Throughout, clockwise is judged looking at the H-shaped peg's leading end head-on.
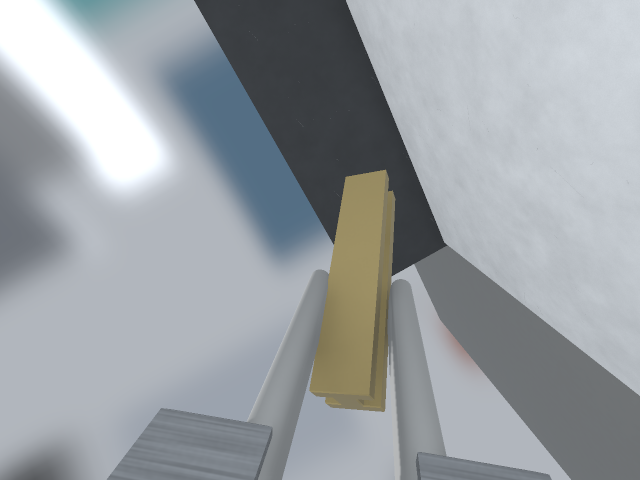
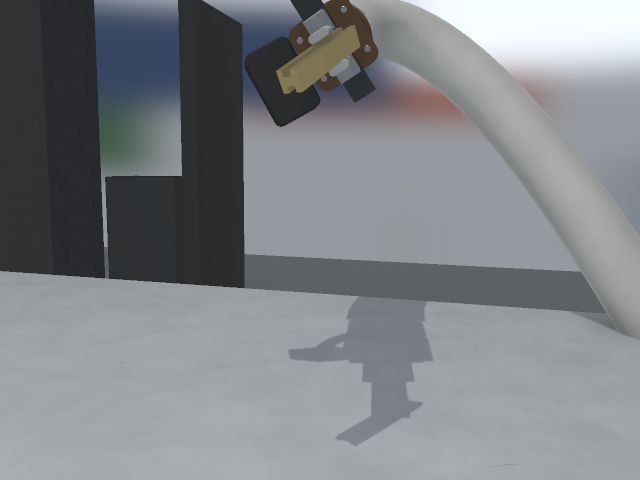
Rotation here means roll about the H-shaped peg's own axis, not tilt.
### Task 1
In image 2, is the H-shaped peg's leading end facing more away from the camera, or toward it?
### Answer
toward
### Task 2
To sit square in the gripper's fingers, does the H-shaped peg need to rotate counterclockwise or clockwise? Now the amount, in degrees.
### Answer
counterclockwise, 20°
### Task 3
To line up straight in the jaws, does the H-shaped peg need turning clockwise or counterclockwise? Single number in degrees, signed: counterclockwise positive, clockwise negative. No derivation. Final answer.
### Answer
20
